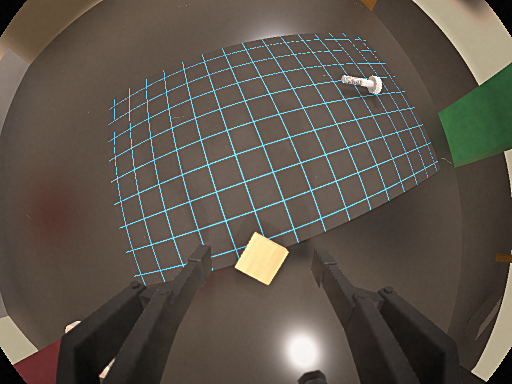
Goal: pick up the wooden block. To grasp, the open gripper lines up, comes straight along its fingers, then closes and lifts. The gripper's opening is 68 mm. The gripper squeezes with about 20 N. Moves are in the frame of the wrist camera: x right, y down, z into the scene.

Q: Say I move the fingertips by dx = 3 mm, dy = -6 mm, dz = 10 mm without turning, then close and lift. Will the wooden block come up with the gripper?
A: Yes.
